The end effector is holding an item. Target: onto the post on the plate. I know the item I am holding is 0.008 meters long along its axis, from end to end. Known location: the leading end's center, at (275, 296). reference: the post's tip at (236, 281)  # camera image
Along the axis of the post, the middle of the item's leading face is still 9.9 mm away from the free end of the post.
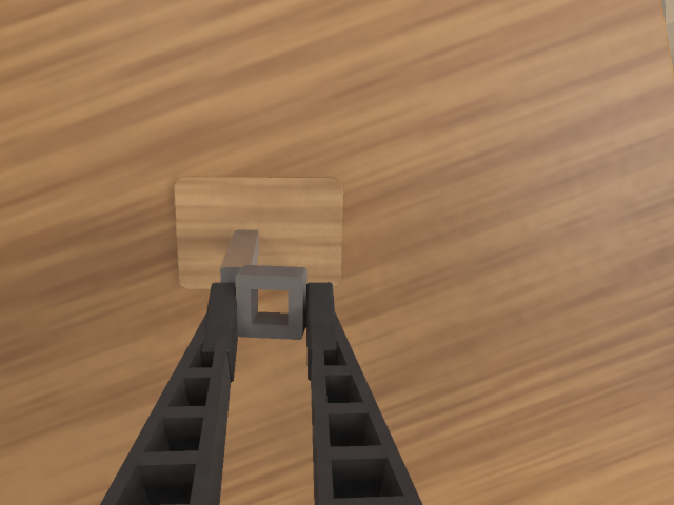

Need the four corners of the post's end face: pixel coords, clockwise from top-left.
(220, 267), (251, 267), (251, 296), (221, 296)
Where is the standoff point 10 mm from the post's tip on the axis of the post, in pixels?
(232, 293)
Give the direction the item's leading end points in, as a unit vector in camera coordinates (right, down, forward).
[0.07, -0.27, 0.96]
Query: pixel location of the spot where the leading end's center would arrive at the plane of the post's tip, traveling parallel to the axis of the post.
(275, 284)
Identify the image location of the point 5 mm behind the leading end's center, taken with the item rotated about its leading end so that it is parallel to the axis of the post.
(275, 302)
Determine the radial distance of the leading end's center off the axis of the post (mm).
10.4
